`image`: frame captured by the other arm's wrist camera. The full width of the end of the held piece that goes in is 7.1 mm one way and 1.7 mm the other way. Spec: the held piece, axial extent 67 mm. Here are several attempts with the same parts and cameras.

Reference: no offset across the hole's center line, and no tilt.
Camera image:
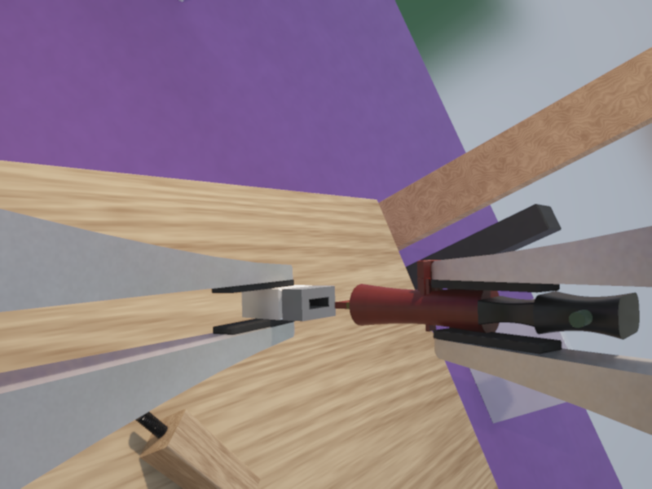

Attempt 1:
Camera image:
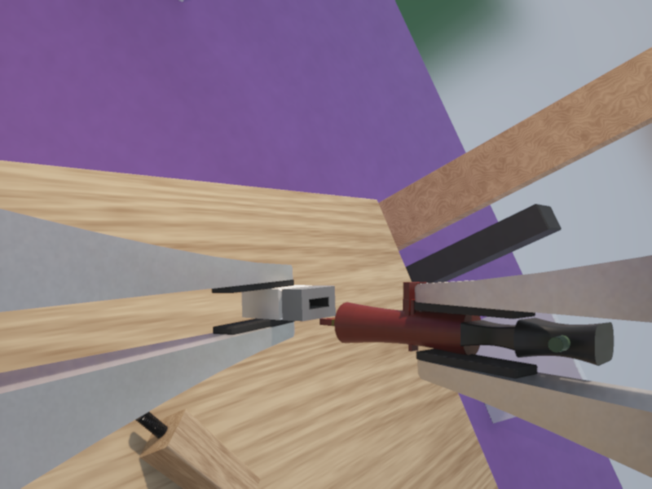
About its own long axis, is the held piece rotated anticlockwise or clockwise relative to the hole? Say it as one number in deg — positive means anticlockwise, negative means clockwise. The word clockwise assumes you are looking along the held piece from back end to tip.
-4

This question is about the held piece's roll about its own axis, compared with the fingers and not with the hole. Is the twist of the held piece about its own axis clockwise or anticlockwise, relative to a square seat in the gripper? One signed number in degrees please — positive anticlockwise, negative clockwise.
-4

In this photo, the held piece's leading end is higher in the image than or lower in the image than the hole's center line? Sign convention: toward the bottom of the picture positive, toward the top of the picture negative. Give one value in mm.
4.6

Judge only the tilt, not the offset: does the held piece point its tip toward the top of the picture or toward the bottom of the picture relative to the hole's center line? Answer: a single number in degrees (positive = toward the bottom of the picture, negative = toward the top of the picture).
-1

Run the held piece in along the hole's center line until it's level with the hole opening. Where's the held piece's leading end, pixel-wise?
(318, 320)

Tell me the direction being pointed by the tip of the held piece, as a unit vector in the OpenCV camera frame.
[-0.80, 0.02, 0.61]

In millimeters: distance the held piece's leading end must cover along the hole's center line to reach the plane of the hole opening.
2.9 mm

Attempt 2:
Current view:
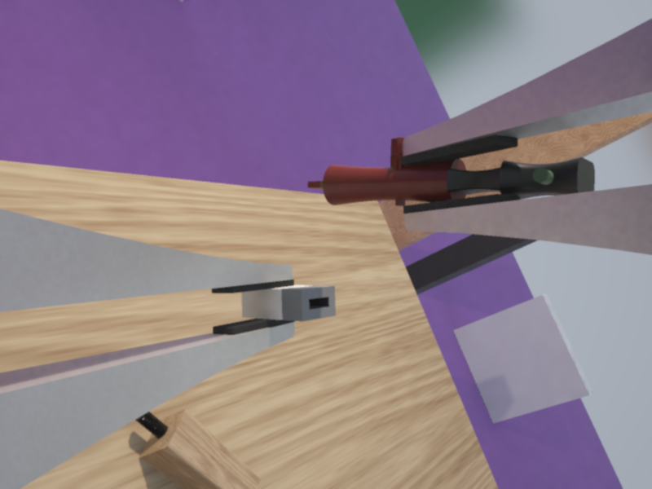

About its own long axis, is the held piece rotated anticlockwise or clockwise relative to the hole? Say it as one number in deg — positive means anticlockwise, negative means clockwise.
0

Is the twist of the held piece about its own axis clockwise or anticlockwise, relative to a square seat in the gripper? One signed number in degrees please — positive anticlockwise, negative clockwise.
0

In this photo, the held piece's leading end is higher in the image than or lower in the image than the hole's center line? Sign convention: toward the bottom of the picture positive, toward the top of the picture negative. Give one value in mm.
-31.2

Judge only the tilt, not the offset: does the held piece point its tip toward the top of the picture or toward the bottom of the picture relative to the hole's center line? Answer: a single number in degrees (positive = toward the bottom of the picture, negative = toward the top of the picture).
-4

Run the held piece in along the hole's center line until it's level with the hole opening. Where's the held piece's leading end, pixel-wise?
(314, 185)

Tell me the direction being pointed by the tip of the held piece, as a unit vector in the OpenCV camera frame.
[-0.82, -0.04, 0.58]

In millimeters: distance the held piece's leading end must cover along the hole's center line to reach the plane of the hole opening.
0.5 mm
